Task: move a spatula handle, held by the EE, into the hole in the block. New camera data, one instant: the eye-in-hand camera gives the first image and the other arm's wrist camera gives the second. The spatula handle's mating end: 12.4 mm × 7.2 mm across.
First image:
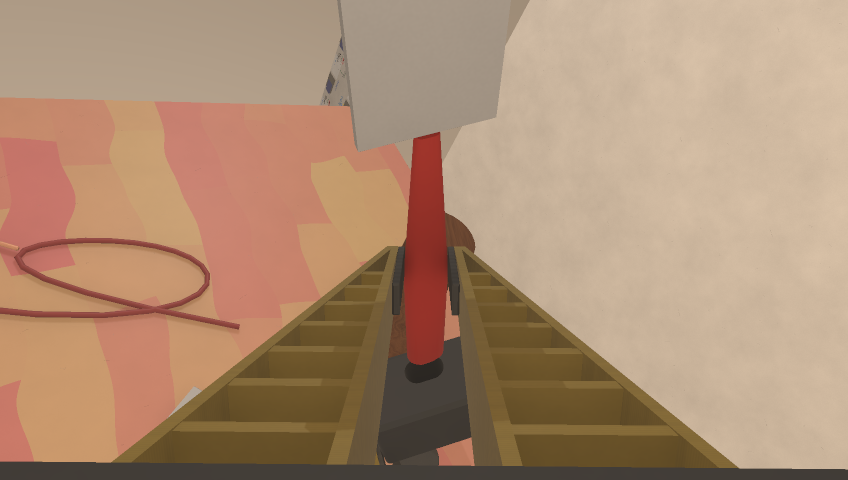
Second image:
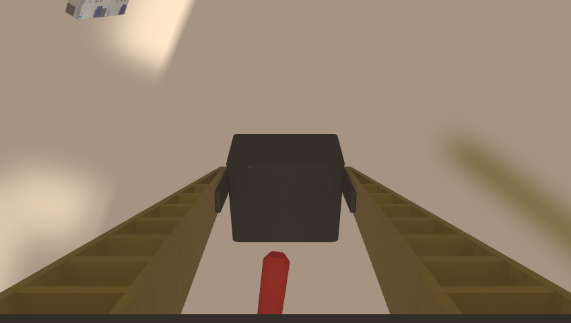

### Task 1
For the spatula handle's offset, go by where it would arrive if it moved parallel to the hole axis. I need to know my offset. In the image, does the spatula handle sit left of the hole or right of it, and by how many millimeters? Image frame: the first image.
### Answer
Right of it, 1.3 mm
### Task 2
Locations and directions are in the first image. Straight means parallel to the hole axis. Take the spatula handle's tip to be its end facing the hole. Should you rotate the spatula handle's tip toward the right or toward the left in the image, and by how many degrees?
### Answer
Toward the right, 6°
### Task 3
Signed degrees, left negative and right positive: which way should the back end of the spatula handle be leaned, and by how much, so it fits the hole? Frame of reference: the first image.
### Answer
-6°
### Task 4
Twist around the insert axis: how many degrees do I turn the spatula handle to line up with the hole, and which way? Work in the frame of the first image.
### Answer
5°, clockwise
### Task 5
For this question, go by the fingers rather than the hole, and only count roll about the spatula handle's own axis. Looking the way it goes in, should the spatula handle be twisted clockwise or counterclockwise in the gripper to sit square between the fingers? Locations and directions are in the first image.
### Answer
It should be twisted clockwise in the gripper.
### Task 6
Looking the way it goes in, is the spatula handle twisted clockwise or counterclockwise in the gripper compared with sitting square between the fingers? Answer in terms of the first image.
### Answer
It's twisted counterclockwise in the gripper.
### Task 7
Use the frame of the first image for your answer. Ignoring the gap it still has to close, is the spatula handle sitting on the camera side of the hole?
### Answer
Yes
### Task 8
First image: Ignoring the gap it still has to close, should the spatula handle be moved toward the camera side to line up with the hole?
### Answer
No
